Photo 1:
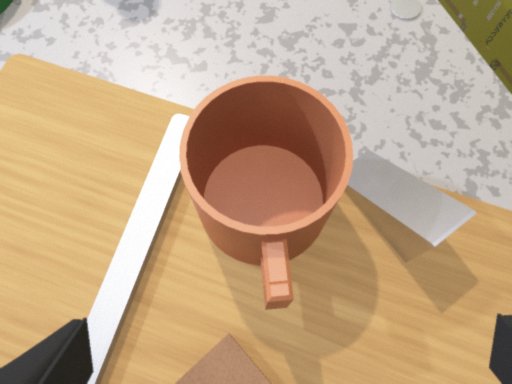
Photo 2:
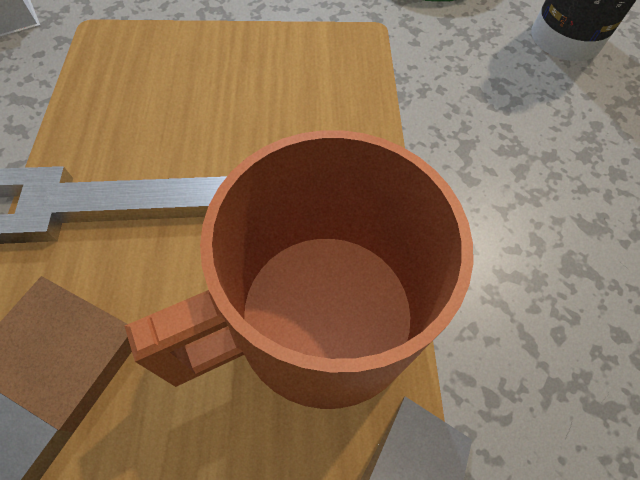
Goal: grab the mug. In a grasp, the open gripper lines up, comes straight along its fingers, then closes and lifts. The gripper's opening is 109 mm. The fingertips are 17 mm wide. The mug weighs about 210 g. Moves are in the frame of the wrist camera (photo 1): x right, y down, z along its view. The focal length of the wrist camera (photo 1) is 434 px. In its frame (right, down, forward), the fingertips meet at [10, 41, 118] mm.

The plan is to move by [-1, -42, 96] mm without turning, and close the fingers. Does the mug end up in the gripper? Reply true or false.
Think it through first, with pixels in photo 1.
Open fingertips: [163, 189] and [384, 187]
Their height above the table: 64 mm
Way in: clear.
The fingers overlap it by 23 mm from their tips.
Width at the pads: 79 mm
Once gripped, the pads press on it about 5° from head-on.
Weight: about 210 g
Center of mass: [265, 193]
The pads can hold that.
Answer: true

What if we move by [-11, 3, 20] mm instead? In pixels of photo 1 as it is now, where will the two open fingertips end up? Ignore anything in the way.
[80, 333] and [423, 329]

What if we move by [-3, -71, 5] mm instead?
[85, 86] and [470, 83]

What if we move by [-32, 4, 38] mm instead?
[42, 319] and [347, 316]

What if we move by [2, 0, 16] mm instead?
[116, 326] and [469, 322]
